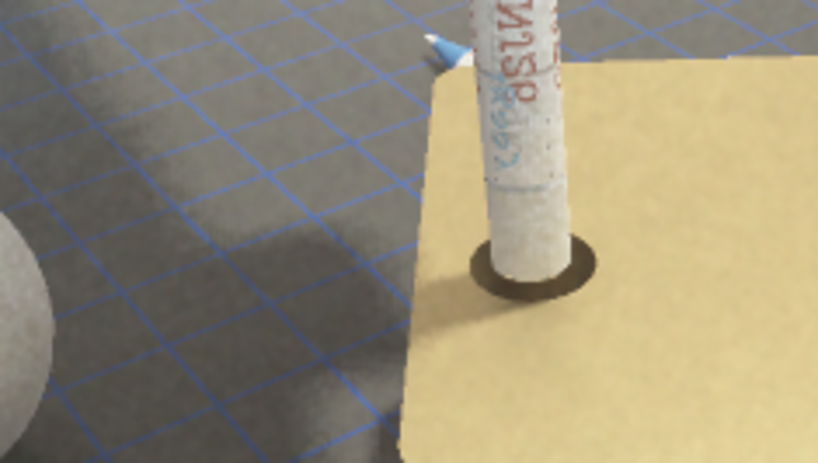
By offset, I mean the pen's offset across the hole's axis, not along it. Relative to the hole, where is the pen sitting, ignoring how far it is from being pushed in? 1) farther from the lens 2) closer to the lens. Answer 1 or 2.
2
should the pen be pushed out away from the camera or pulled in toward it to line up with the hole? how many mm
pushed out away from the camera, 3.5 mm
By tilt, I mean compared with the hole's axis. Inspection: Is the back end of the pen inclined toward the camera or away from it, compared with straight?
The back end is inclined 5.2° away from the camera.
